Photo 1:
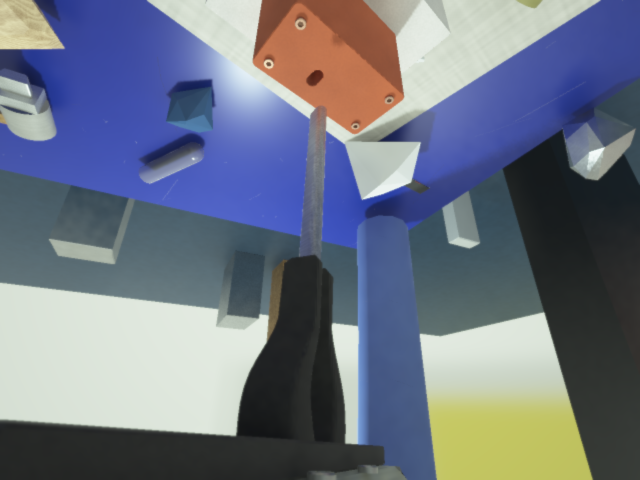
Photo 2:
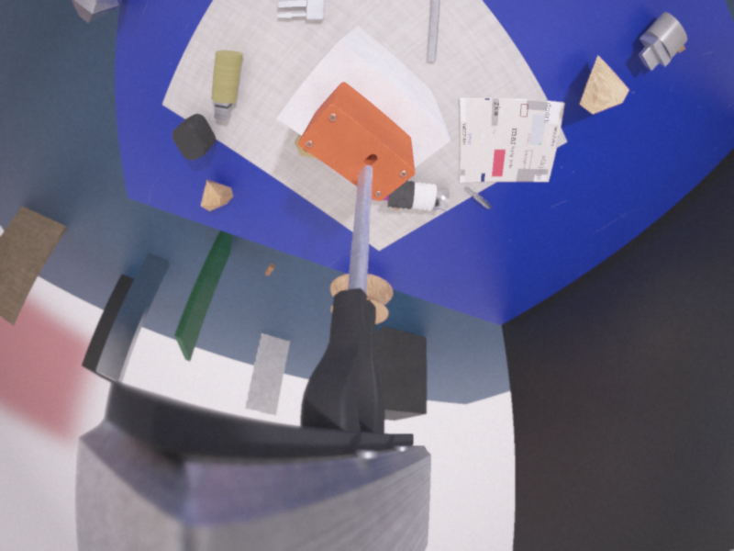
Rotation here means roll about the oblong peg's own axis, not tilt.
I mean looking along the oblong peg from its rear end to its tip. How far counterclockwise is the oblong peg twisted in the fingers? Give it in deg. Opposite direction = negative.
31
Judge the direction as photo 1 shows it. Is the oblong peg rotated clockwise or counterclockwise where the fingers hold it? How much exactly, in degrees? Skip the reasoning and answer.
Counterclockwise, 31°
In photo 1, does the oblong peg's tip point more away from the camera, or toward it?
Away
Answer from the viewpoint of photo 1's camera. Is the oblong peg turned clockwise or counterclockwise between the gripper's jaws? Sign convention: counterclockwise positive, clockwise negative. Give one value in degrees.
31
